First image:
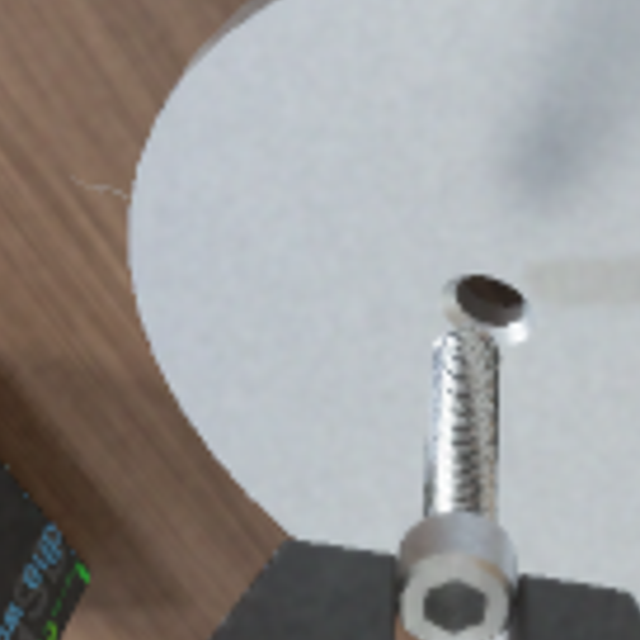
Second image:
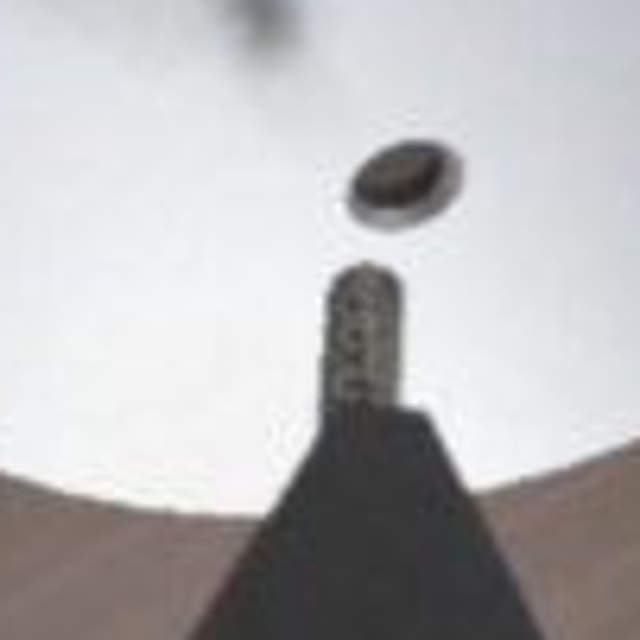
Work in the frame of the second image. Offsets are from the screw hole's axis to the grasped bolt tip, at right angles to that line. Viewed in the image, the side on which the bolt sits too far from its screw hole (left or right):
Left

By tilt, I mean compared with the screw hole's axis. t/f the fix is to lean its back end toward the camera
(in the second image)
false

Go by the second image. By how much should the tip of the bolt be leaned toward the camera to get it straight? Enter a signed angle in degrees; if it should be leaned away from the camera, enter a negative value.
18°

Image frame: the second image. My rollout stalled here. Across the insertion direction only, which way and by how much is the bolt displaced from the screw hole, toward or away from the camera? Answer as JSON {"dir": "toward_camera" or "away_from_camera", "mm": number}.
{"dir": "toward_camera", "mm": 1.8}

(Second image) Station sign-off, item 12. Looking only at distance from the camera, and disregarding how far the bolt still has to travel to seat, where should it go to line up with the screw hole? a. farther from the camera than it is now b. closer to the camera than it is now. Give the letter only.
a

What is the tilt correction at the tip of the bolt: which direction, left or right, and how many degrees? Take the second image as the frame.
Left, 13°

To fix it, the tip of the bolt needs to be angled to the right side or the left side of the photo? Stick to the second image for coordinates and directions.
It needs to be angled to the left side.
